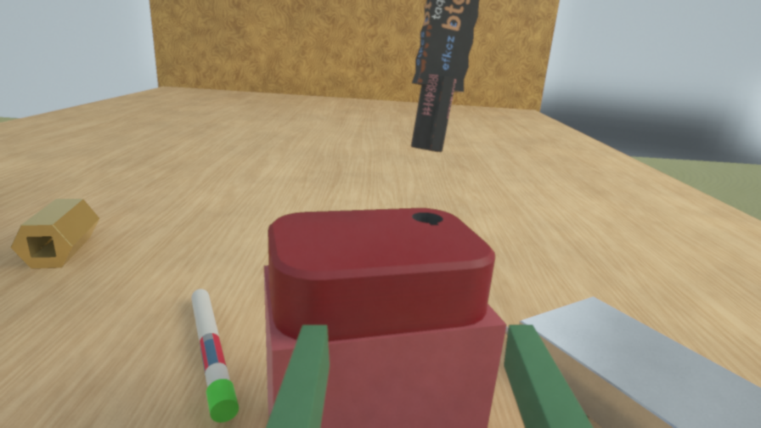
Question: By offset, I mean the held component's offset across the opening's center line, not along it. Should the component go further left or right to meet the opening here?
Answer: right
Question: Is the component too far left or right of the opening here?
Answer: left
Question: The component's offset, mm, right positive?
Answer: -2.6 mm
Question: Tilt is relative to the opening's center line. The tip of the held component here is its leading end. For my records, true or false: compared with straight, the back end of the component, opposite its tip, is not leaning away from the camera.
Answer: False
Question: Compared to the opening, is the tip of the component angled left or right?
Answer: Left.
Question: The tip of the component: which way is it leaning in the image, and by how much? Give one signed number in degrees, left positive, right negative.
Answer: 5°
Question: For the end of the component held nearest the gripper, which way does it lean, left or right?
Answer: right
